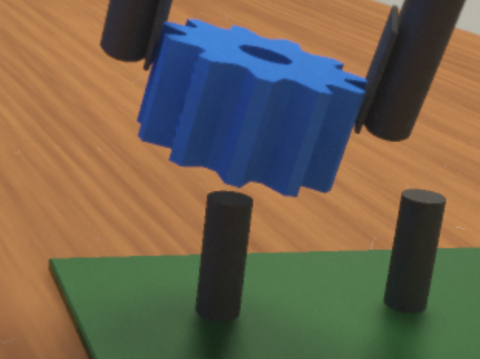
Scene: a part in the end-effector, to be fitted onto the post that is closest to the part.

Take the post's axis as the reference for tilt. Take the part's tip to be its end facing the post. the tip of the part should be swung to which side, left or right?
right
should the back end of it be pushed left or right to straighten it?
left
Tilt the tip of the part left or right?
Right
